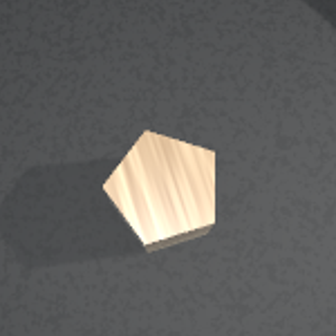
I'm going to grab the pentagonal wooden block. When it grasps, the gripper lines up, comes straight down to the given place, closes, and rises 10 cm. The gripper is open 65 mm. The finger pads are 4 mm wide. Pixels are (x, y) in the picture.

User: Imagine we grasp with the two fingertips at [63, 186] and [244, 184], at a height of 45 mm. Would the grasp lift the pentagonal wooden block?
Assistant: No
